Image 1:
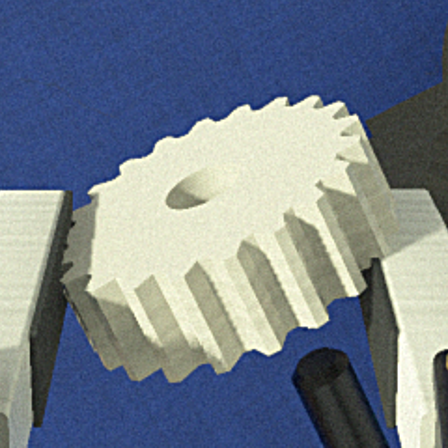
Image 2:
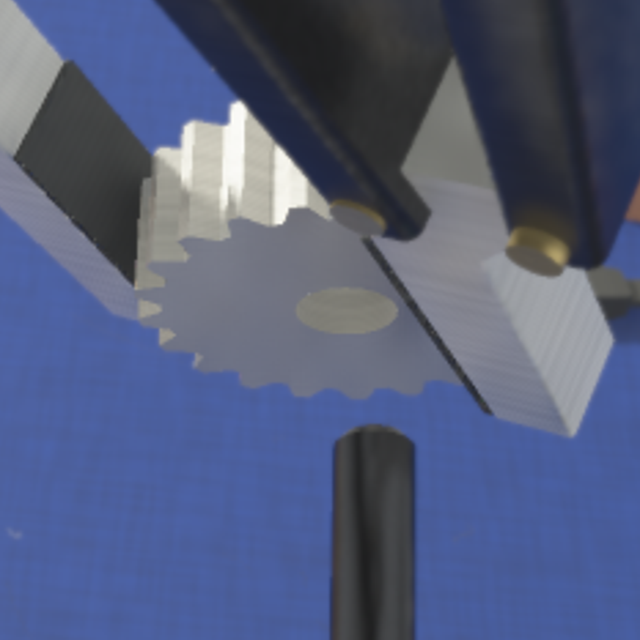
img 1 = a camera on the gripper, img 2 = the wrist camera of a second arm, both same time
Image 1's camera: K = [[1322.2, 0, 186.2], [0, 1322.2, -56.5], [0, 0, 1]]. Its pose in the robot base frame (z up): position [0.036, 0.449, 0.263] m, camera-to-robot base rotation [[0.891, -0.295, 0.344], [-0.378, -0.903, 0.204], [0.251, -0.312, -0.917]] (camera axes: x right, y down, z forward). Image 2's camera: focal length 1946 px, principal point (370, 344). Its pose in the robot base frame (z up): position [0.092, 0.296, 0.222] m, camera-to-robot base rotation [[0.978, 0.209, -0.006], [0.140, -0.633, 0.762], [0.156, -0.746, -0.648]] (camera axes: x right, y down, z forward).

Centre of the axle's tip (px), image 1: (316, 361)
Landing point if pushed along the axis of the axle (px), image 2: (344, 447)
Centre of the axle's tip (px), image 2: (374, 436)
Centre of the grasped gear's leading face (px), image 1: (243, 269)
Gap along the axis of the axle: 14.6 mm
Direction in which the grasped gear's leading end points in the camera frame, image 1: [0.41, 0.88, 0.23]
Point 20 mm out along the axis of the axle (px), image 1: (253, 228)
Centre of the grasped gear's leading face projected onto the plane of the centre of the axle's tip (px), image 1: (288, 364)
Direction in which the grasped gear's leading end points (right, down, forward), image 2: [-0.01, 0.90, -0.44]
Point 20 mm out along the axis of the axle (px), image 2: (376, 250)
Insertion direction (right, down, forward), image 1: [0.41, 0.88, 0.22]
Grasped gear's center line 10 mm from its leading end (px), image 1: (210, 202)

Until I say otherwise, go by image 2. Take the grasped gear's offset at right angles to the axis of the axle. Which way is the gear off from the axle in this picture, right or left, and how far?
Left, 2.9 mm

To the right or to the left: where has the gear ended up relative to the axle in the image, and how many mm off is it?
To the left, 2.9 mm
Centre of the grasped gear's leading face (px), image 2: (346, 311)

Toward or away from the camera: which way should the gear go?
Toward the camera

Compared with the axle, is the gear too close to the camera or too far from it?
Too far

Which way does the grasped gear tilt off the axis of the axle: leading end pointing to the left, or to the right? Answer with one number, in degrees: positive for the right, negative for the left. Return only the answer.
0
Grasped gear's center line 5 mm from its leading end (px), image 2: (347, 267)
